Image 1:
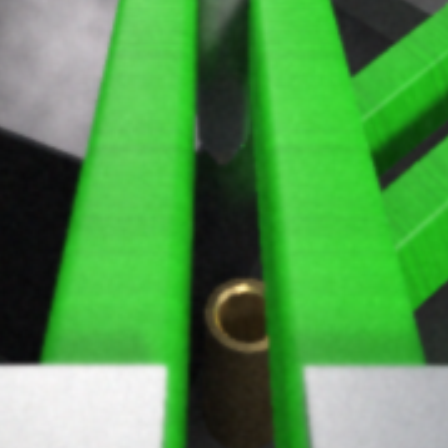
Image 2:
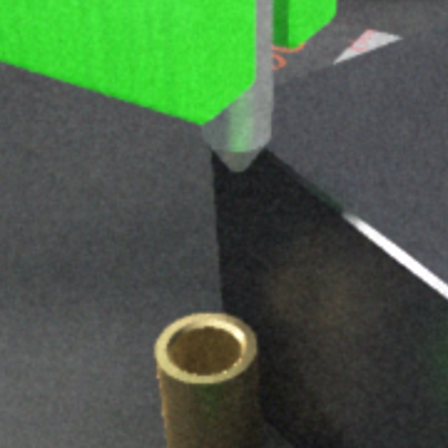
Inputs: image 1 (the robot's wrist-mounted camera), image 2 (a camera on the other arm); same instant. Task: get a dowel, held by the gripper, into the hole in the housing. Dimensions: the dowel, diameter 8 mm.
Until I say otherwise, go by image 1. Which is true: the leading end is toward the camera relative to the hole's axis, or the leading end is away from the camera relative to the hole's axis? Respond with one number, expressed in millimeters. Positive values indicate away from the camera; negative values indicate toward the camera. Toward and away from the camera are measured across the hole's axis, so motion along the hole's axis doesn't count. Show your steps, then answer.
Image 1: leading end at (222, 160), hole at (246, 313)
Image 2: leading end at (237, 167), hole at (206, 347)
Let g be the gap along the axis, d the offset away from image 1's camera, and s the offset to the right in image 1
s ≈ -5.0 mm
In image 1 it looks 20.0 mm out along the axis: 0.66 g + 0.75 d + 0.02 s = 20.0
In image 2 it looks 20.8 mm out along the axis: 0.72 g - 0.44 d - 0.53 s = 20.8
Solving: g = 27.0 mm, d = 3.0 mm
=> 3.0
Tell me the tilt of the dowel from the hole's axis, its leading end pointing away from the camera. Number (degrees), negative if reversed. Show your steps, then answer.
Leading end at (222, 160)
20 mm back along its center line: (223, 48)
If it were straight, that would be at (227, 50)
The difference has a component of 1.5 px away from the camera
At about 3.85 px/mm, that's 1.5 / 3.85 = 0.4 mm
Its upper end leans asin(0.4 / 20) = 1° that way, so its leading end points toward the camera
=> -1
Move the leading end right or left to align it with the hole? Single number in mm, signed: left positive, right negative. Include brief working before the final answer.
Leading end at (222, 160), hole at (246, 313)
Gap along the axis ≈ 26.9 mm
Pushed straight in, it lands at (217, 295)
Its miss has a component of 30.2 px left
Scale that way ≈ 6.08 px/mm
Offset = 30.2 / 6.08 = 5.0 mm
=> -5.0
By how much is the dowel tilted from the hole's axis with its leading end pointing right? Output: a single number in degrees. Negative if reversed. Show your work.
Leading end at (222, 160)
20 mm back along its center line: (223, 48)
If it were straight, that would be at (227, 50)
The difference has a component of 4.1 px left
At about 6.57 px/mm, that's 4.1 / 6.57 = 0.6 mm
Its upper end leans asin(0.6 / 20) = 2° that way, so its leading end points right
=> 2
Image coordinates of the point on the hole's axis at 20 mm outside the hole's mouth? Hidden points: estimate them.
(251, 213)
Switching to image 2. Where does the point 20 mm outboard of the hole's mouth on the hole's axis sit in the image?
(196, 227)
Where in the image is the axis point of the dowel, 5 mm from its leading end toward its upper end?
(237, 131)
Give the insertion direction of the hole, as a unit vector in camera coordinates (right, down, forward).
[-0.01, 0.78, 0.63]
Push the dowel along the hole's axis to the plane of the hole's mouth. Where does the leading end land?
(246, 333)
